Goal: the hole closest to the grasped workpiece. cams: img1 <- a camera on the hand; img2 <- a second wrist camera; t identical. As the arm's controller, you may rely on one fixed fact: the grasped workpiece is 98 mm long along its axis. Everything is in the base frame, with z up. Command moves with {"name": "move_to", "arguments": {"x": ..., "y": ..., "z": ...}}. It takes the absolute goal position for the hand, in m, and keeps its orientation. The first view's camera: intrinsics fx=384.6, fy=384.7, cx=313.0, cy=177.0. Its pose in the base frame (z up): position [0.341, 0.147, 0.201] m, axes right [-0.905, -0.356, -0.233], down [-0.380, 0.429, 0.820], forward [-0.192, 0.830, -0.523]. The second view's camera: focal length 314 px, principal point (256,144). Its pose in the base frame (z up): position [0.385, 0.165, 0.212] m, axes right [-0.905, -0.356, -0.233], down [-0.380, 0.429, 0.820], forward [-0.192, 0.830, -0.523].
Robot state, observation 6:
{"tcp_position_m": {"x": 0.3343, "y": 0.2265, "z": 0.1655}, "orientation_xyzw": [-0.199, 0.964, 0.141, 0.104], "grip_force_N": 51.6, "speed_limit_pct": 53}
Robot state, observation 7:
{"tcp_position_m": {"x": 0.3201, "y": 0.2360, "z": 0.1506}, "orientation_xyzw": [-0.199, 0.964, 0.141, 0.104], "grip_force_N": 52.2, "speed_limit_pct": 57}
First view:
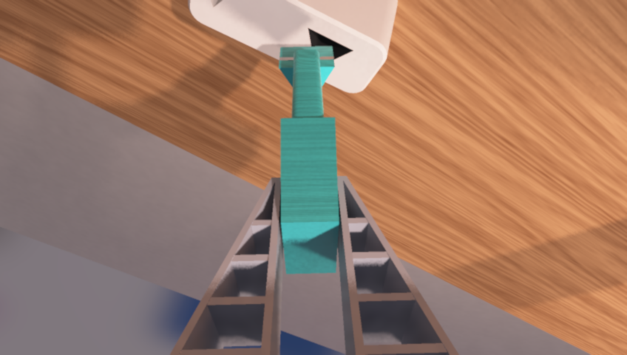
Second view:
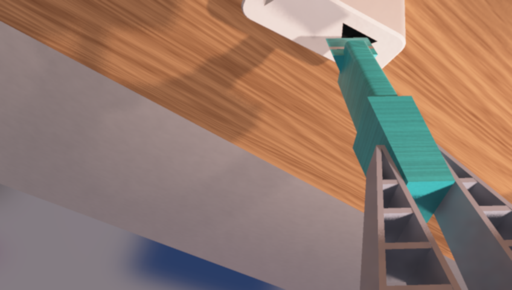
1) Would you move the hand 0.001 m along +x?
{"name": "move_to", "arguments": {"x": 0.3211, "y": 0.2360, "z": 0.1506}}
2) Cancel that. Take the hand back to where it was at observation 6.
{"name": "move_to", "arguments": {"x": 0.3343, "y": 0.2265, "z": 0.1655}}
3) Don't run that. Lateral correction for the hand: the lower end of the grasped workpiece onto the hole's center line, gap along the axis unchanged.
{"name": "move_to", "arguments": {"x": 0.3134, "y": 0.2390, "z": 0.1506}}
